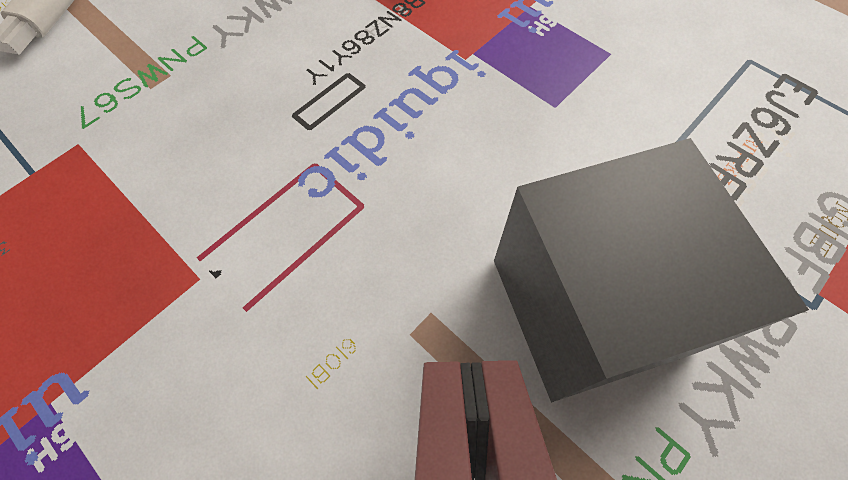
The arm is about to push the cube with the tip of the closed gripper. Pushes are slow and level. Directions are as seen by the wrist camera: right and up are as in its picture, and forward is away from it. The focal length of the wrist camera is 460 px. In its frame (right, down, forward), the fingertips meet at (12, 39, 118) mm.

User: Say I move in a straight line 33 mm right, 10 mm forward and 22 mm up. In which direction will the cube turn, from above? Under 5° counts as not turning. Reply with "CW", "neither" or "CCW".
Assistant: neither
